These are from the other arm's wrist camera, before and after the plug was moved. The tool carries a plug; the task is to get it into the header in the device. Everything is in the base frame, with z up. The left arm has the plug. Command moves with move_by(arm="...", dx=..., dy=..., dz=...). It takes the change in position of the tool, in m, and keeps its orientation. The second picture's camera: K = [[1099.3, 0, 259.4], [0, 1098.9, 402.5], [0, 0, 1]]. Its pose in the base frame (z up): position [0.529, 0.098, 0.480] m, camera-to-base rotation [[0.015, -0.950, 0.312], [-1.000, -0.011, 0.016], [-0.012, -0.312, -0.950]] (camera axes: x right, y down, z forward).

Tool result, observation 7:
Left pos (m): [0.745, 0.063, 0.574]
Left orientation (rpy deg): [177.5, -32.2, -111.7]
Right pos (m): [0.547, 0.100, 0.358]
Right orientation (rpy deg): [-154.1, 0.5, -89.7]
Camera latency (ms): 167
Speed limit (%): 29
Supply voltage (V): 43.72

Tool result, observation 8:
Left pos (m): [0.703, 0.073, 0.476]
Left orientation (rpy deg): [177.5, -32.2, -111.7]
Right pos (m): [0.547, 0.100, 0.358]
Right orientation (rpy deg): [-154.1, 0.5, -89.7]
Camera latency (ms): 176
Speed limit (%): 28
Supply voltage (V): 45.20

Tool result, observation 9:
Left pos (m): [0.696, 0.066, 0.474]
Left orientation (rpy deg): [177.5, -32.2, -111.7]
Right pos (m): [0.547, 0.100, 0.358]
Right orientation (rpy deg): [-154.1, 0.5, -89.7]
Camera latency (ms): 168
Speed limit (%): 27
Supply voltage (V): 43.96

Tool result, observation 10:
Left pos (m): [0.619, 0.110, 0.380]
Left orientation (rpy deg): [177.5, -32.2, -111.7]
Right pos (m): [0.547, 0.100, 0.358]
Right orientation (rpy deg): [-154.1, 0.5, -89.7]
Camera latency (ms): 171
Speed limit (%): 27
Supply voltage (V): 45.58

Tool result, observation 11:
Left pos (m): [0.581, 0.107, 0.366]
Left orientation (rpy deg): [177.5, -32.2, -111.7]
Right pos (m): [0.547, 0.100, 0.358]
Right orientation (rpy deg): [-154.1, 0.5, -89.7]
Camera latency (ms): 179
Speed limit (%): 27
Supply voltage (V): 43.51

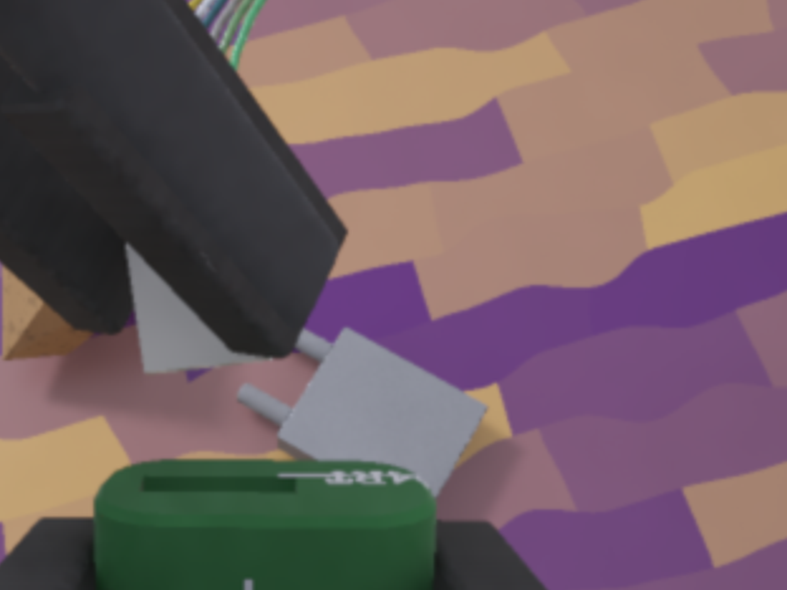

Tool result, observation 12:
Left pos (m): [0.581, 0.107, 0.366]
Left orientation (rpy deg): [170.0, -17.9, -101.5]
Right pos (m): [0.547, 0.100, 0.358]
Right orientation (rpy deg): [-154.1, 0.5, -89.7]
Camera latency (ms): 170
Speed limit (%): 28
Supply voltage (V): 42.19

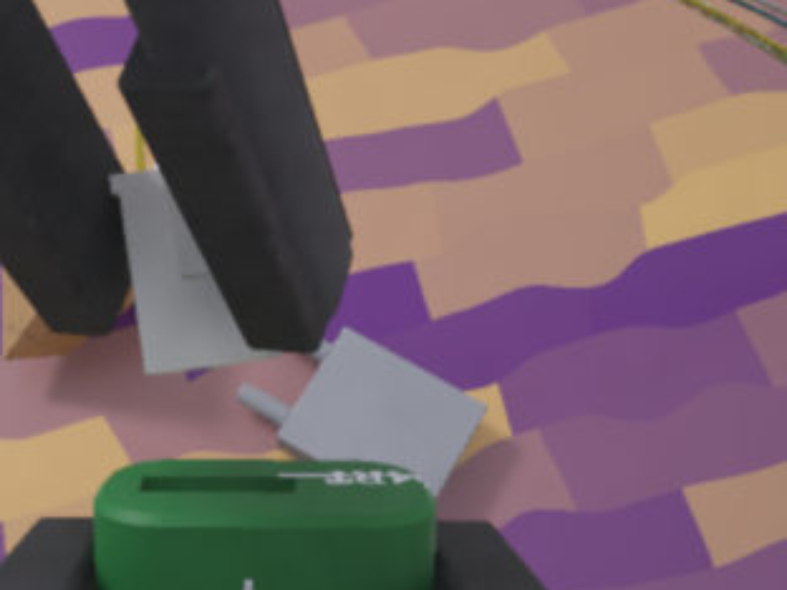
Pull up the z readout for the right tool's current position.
0.358

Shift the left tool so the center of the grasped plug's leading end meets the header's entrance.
move_by(arm="left", dx=-0.016, dy=-0.001, dz=0.009)

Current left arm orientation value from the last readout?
[170.0, -17.9, -101.5]
